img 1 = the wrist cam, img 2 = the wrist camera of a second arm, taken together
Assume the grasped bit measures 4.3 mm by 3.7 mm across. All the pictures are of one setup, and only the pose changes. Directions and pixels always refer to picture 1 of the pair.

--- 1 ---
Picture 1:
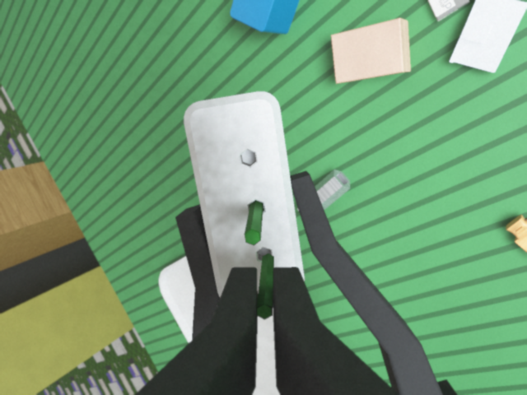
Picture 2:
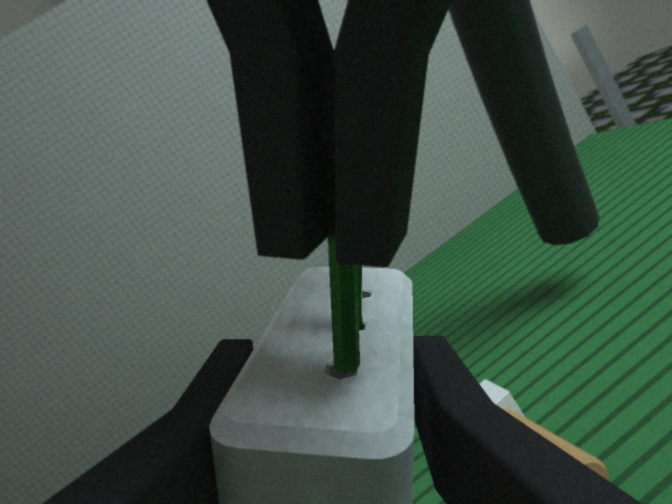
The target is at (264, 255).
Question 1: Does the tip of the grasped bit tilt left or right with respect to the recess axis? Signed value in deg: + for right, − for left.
1.3
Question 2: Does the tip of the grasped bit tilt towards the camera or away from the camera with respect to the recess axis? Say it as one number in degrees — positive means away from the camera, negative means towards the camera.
0.7
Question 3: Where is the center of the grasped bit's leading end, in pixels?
(268, 259)

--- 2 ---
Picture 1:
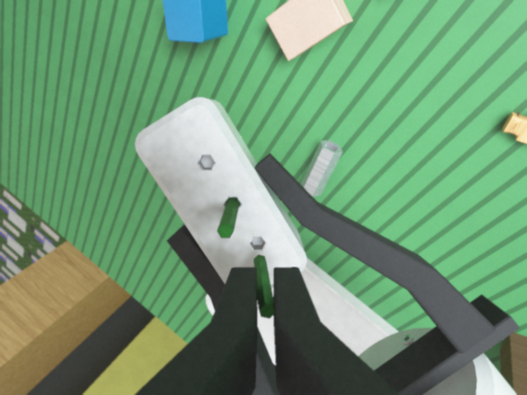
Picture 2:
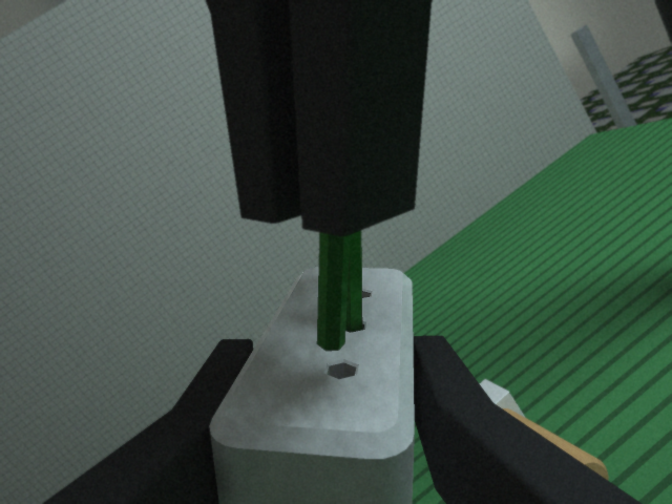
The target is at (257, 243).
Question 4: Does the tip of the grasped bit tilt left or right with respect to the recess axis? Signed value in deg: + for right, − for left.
-2.9
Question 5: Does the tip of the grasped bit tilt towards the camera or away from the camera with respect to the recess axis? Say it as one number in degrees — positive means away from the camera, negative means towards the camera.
1.7
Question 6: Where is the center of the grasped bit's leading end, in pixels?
(259, 260)

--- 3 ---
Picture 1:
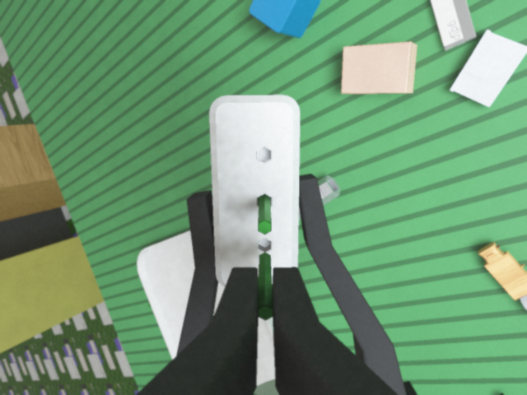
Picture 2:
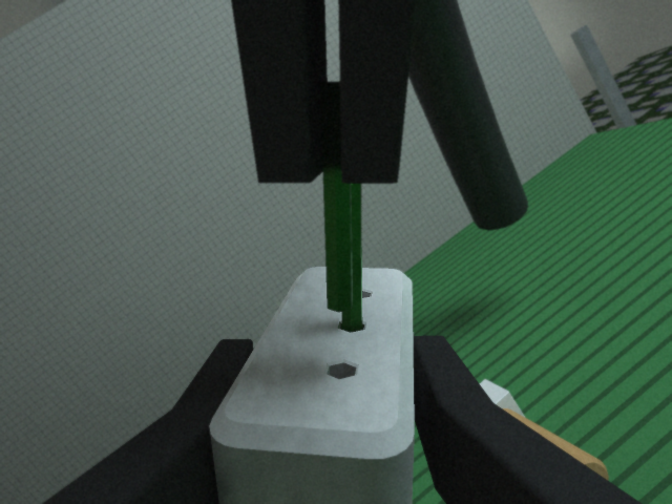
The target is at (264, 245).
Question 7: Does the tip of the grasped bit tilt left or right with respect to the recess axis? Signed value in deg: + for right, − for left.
0.0
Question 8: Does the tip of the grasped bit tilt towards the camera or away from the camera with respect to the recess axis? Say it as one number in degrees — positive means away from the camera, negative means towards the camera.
0.0
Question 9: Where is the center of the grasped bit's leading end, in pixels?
(265, 258)

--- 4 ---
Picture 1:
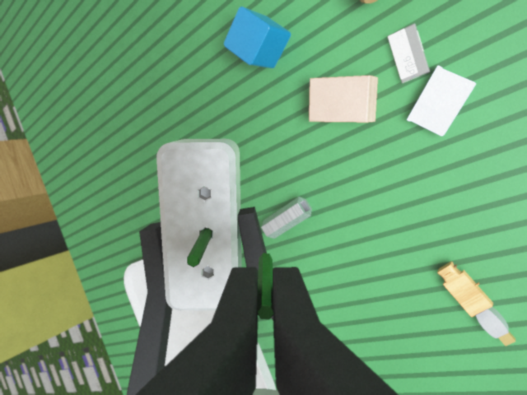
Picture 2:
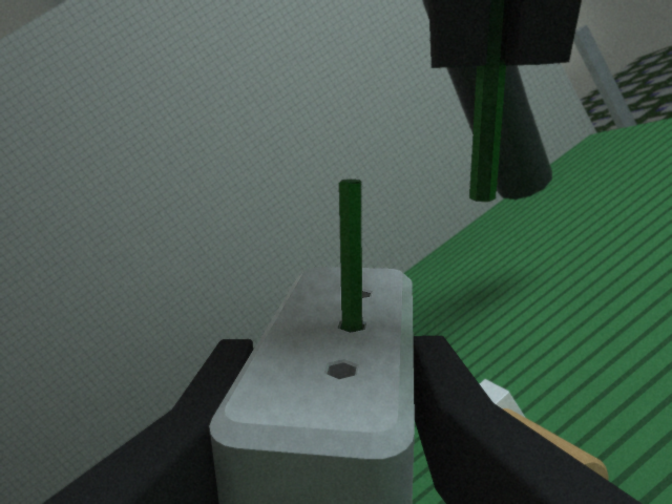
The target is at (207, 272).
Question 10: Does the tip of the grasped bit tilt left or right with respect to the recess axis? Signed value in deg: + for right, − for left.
0.0
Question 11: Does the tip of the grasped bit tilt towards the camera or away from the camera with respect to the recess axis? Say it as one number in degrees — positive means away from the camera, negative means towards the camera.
-1.2
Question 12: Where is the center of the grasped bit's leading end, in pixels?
(265, 258)
